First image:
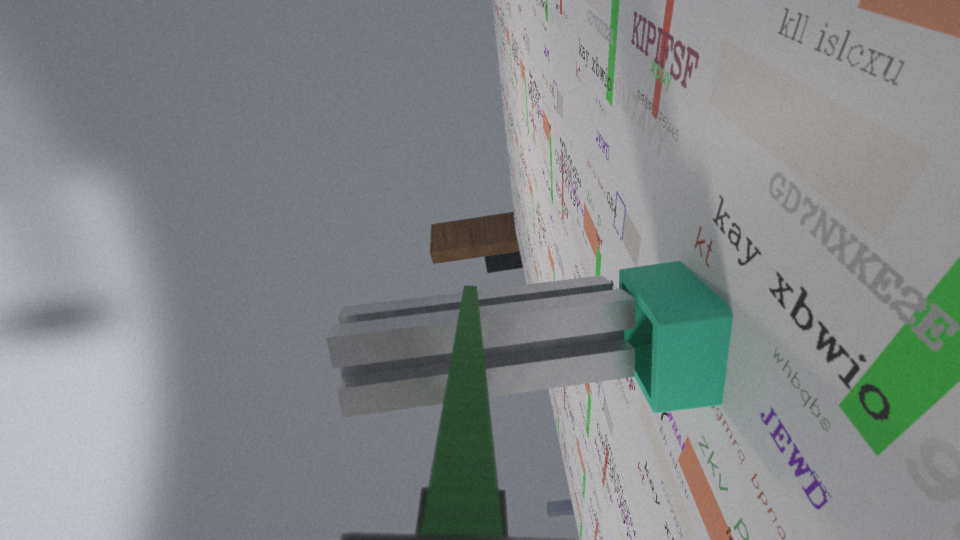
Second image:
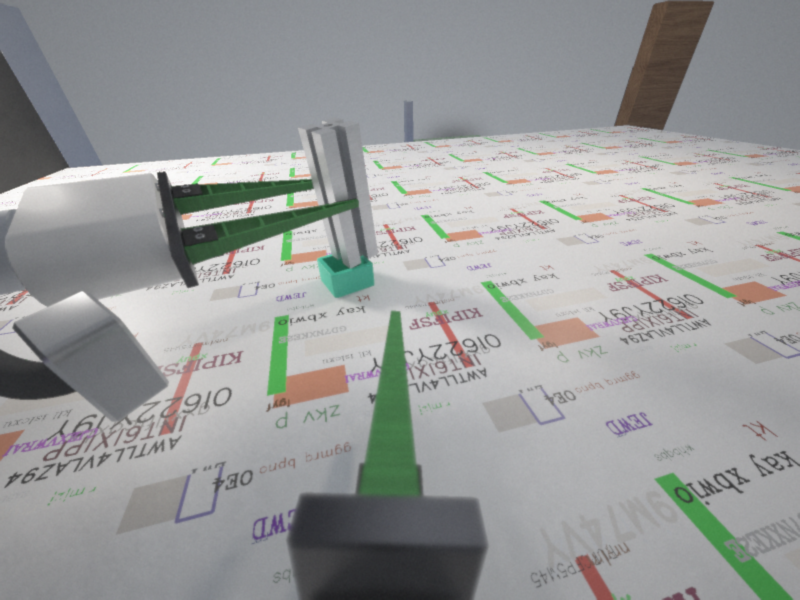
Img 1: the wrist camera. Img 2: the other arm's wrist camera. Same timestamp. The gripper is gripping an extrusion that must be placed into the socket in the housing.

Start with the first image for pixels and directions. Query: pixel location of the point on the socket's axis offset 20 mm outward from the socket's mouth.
[580, 344]

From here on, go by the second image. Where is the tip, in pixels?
[354, 254]

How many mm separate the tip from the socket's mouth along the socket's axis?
3.4 mm

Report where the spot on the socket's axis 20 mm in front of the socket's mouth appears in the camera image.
[341, 239]

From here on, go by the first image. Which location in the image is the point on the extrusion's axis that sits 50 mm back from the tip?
[488, 339]

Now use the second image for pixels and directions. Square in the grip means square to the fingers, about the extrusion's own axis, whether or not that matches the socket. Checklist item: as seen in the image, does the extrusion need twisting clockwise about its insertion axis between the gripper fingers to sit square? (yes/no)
Yes

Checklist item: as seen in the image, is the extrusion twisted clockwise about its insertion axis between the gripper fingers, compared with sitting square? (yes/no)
No

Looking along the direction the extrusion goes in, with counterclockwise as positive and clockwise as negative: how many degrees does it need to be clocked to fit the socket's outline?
-9°

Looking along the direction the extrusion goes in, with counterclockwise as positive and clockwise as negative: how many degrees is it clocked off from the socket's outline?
9°

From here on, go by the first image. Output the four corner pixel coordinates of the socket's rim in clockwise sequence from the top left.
[621, 281], [652, 324], [650, 399], [622, 347]

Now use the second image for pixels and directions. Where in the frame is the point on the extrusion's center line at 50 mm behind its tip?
[343, 201]

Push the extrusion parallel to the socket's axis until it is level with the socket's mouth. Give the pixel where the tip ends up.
[355, 257]

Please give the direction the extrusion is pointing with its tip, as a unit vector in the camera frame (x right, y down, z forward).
[0.08, 0.73, 0.67]

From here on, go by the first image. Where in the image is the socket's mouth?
[635, 337]

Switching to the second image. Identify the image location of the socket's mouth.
[344, 260]

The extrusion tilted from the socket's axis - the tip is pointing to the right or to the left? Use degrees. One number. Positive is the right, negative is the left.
4

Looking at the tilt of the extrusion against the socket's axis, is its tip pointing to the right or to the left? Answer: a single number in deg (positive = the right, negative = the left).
4

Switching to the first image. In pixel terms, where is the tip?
[617, 322]

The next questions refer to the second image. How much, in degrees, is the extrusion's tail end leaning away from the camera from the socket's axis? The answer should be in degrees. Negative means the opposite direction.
-6

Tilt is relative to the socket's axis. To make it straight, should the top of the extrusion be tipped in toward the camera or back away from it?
It should be tipped 6 degrees back away from the camera.

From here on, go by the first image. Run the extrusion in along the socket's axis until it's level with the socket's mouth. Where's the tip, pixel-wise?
[626, 321]

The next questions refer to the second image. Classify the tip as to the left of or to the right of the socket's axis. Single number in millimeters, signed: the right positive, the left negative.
9.9

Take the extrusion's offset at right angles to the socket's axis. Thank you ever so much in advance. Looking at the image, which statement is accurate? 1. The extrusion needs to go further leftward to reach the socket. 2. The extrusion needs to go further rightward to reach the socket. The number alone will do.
1

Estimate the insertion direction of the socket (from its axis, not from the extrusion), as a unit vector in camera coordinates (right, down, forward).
[0.03, 0.81, 0.58]

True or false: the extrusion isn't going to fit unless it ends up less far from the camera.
True

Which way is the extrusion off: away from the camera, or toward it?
away

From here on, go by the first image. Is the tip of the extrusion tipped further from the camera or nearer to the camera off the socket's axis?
Further

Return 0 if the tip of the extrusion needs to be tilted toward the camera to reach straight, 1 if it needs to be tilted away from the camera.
0
